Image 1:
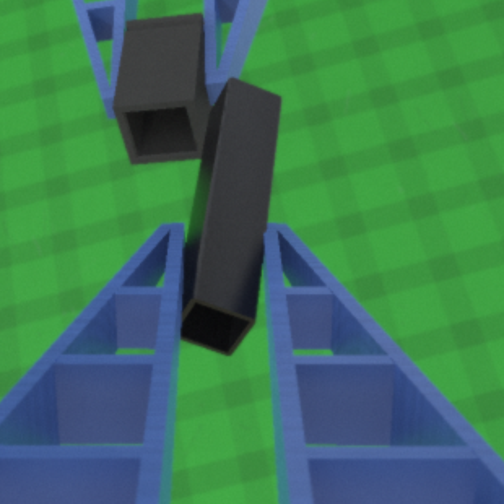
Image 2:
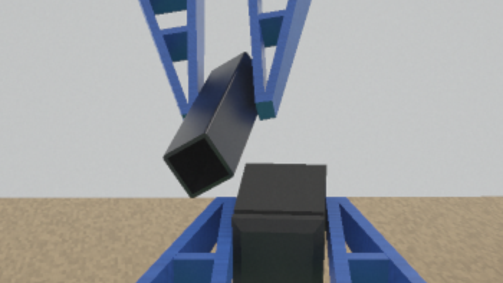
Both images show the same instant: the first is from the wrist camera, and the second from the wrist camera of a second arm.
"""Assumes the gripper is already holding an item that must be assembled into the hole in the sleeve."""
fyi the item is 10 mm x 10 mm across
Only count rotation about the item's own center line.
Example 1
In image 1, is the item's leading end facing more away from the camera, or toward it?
away
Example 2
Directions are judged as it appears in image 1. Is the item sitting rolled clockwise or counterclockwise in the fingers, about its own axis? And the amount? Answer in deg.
clockwise, 23°
